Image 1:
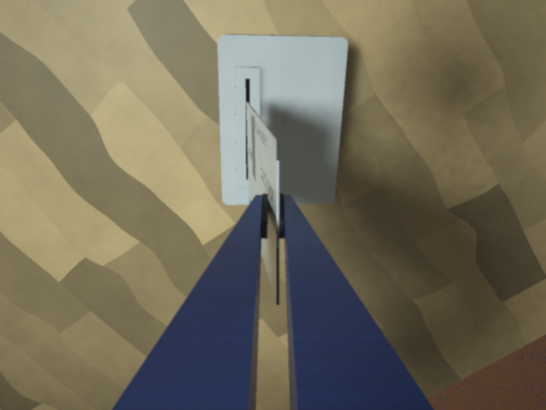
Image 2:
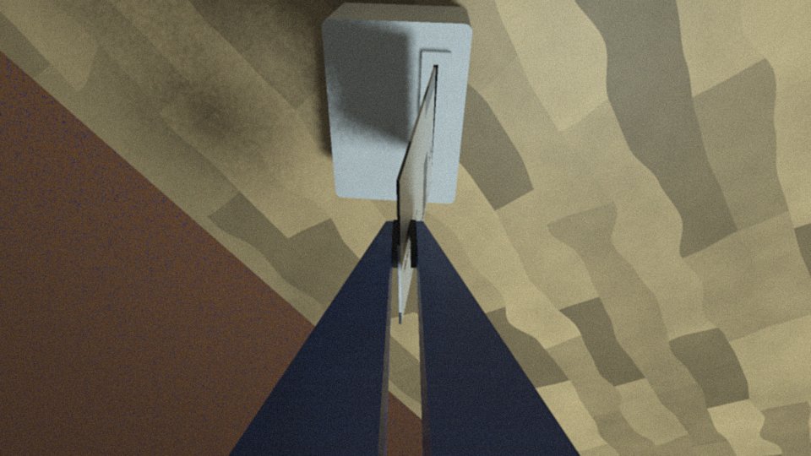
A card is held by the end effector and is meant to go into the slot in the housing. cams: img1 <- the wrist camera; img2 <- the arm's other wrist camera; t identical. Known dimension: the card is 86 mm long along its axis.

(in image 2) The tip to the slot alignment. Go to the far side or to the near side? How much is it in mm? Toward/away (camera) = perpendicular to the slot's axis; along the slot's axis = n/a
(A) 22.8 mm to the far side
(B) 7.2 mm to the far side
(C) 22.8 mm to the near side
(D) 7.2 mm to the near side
B

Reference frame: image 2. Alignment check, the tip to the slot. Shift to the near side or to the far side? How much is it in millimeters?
far side, 7.2 mm

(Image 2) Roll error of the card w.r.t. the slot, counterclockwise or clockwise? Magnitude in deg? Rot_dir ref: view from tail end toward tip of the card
counterclockwise, 1°

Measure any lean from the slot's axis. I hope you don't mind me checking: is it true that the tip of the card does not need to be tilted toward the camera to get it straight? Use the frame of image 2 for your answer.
Yes

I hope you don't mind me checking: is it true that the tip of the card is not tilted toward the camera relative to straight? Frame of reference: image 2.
No

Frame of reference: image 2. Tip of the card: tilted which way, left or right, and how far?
5° to the right

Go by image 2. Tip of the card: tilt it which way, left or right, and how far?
5° to the left
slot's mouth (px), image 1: (247, 131)
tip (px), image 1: (248, 158)
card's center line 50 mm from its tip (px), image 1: (262, 190)
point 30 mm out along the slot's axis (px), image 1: (249, 145)
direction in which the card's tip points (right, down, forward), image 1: [-0.16, -0.35, 0.92]
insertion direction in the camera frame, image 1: [-0.08, -0.39, 0.92]
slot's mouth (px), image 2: (432, 122)
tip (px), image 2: (432, 130)
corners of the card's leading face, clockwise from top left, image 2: (433, 70), (435, 70), (431, 180), (429, 180)
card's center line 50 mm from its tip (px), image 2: (416, 193)
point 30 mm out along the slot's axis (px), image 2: (430, 149)
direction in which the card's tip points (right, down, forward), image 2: [0.16, -0.62, 0.77]
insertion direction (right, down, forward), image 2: [0.08, -0.59, 0.80]
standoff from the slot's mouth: 25.9 mm
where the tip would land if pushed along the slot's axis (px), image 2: (433, 108)
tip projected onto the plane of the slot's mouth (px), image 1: (247, 144)
